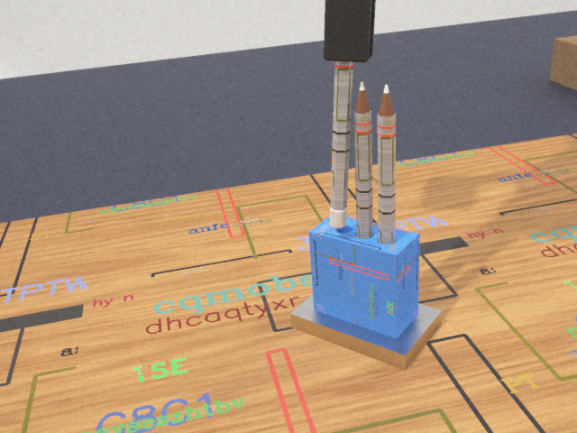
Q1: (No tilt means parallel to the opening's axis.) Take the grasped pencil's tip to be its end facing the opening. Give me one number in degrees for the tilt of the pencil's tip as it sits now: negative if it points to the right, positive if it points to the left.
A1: +4°
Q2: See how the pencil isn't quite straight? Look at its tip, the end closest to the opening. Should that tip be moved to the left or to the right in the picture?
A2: Right
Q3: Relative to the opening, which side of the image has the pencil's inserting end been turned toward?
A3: Left
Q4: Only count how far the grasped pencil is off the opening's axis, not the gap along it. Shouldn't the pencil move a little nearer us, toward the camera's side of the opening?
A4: No
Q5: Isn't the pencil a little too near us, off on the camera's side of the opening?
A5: Yes
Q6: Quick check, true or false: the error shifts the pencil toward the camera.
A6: True
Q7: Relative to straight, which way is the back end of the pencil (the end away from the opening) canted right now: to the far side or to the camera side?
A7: Far side
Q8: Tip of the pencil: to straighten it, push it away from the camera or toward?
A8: Away
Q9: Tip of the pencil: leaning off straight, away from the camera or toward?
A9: Toward
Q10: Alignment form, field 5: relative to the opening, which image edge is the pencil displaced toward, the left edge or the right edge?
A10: Left edge
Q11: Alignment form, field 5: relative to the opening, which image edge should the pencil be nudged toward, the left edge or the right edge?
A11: Right edge
